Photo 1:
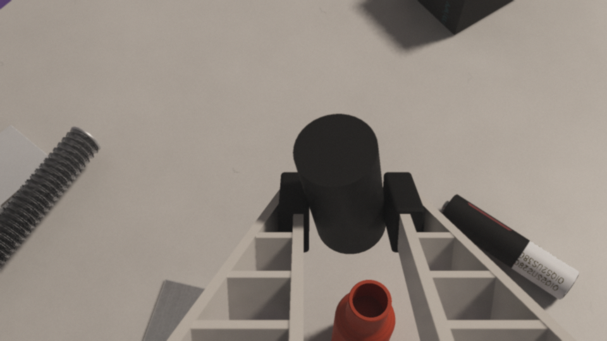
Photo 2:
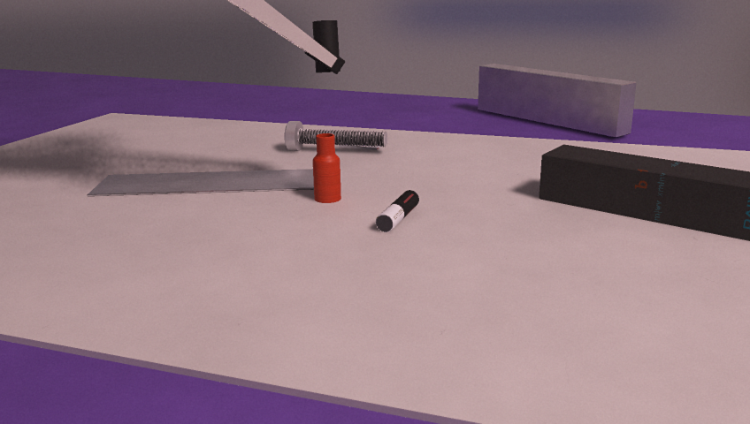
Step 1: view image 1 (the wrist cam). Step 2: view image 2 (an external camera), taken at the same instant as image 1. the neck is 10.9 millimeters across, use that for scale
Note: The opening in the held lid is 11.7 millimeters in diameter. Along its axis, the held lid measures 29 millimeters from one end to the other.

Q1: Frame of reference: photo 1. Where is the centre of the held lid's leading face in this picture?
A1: [351, 222]

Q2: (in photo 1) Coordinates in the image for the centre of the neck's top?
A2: [370, 300]

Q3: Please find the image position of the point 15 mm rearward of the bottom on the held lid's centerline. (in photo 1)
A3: [343, 187]

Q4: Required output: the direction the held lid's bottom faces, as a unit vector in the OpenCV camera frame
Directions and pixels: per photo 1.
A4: [0.15, 0.49, 0.86]

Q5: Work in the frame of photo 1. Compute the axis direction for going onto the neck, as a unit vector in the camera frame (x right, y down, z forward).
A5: [0.00, 0.49, 0.87]

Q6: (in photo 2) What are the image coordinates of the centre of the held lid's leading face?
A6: [328, 72]

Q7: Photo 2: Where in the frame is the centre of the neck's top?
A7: [325, 135]

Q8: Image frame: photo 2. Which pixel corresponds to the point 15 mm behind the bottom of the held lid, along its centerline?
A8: [326, 45]

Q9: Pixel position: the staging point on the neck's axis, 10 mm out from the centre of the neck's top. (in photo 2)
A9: [324, 118]

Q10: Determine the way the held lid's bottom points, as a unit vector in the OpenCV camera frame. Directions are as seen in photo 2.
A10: [0.05, 0.98, 0.19]

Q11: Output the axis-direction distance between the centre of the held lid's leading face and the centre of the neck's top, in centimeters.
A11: 3.58

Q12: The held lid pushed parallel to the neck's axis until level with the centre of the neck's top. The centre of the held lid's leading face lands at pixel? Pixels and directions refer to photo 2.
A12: [330, 132]

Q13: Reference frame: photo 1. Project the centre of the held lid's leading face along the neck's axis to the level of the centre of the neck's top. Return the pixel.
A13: [342, 282]

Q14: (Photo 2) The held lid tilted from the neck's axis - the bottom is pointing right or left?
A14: right

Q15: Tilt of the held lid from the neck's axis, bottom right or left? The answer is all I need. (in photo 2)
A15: right

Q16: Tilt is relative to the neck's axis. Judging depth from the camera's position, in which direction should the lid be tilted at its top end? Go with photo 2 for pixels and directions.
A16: Toward the camera's position

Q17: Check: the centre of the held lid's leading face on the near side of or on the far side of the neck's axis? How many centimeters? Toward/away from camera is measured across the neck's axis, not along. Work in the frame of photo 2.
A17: 0.77 cm to the far side

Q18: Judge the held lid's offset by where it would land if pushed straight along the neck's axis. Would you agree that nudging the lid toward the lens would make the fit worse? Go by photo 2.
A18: No

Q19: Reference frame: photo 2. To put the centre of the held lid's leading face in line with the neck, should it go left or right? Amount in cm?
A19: 0.31 cm left
